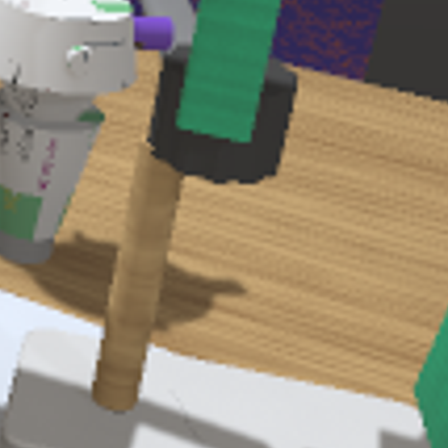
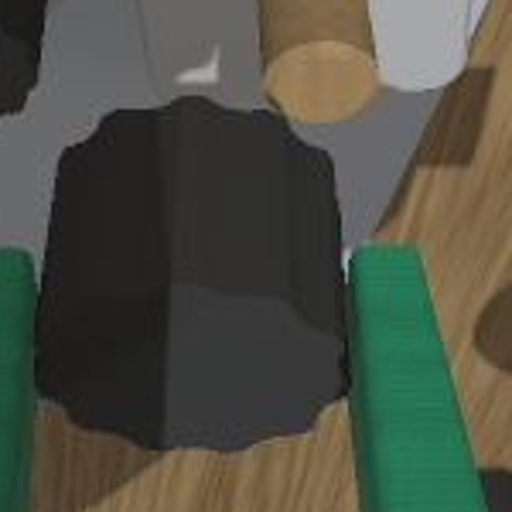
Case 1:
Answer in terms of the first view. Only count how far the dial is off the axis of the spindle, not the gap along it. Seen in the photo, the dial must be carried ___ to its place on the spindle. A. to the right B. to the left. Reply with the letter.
B

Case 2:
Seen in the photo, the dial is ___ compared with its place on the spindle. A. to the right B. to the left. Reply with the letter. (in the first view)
A

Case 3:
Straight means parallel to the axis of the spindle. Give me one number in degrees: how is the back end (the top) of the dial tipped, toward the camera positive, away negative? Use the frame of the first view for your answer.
+2°

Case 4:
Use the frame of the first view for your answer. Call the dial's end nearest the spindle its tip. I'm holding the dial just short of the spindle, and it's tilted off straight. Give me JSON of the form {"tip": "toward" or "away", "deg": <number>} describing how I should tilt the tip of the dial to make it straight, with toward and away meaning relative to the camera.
{"tip": "toward", "deg": 2}

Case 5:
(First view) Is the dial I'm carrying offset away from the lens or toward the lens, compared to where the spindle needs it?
It's offset toward the lens.

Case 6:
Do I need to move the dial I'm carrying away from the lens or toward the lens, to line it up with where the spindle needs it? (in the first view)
I need to move it away from the lens.
